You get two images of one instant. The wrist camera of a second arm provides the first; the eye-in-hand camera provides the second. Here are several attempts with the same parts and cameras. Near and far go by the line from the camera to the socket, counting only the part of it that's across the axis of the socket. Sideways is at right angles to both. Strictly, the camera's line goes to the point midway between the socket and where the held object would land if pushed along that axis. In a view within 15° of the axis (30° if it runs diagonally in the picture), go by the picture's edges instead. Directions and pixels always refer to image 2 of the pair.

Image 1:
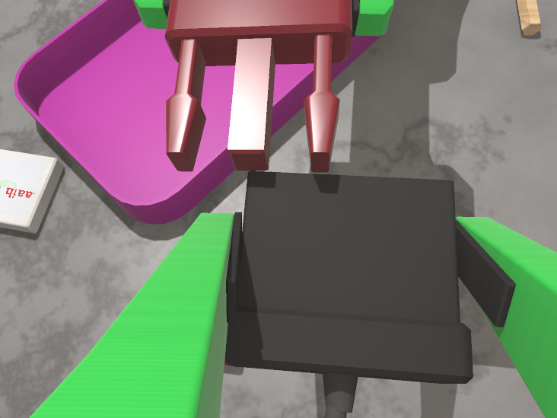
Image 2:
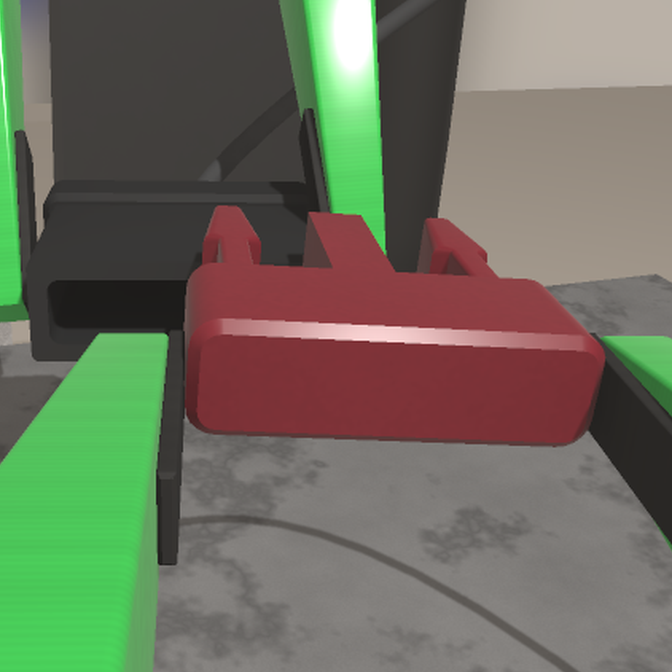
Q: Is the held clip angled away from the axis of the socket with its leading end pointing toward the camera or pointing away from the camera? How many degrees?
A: 0°
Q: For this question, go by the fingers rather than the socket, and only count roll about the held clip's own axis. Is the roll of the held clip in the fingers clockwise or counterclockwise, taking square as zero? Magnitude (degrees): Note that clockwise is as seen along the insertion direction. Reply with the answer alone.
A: 3° clockwise
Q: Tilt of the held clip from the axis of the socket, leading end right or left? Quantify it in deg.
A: 1° left
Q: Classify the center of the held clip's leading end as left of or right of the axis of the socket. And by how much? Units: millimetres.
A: 19.6 mm right
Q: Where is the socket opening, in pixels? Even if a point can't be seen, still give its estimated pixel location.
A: (180, 312)

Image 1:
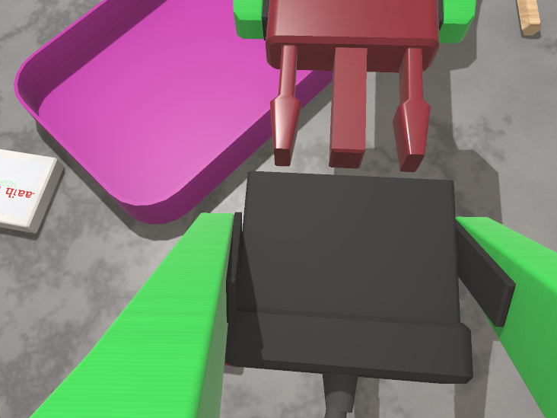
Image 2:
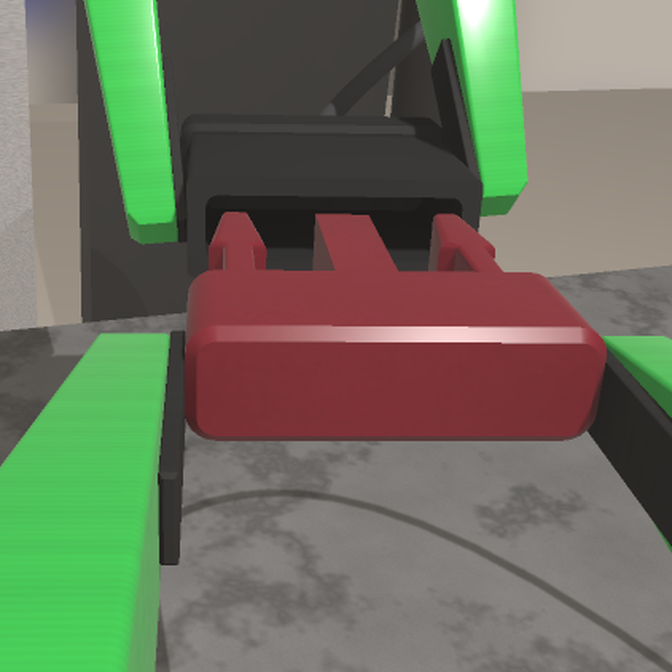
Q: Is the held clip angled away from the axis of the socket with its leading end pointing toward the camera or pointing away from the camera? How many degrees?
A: 0°
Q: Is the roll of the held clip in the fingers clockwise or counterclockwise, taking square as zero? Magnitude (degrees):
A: 0°
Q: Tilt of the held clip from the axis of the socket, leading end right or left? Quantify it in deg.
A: 0°
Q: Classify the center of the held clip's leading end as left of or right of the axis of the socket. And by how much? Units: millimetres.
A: 0.0 mm
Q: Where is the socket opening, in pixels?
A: (333, 229)

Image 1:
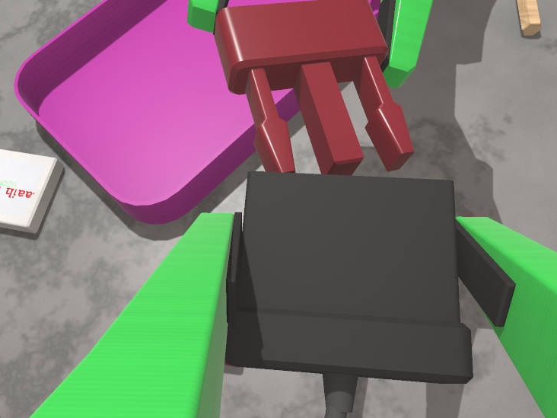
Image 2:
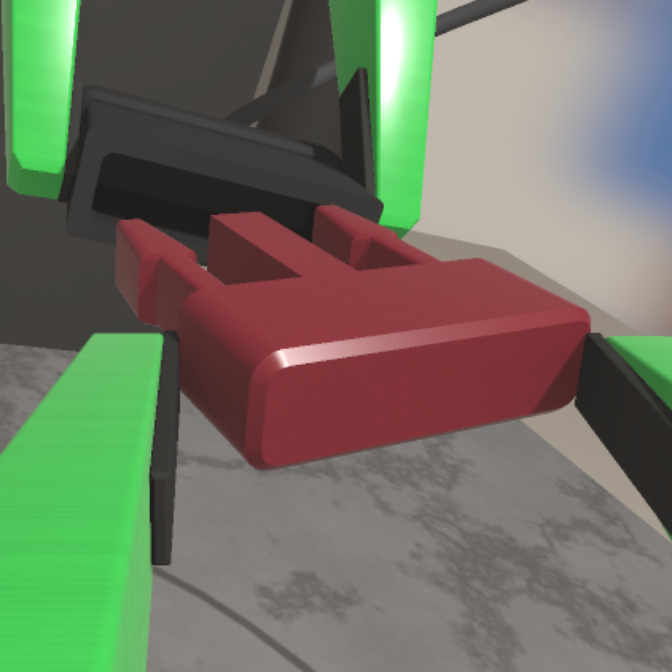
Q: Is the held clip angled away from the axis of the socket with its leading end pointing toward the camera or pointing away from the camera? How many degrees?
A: 14° toward
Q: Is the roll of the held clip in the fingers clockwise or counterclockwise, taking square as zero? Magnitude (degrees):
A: 3° clockwise
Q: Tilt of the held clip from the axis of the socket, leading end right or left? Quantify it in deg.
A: 13° left
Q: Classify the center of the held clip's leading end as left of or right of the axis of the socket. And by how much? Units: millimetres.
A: 1.4 mm left
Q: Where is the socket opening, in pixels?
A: (228, 217)
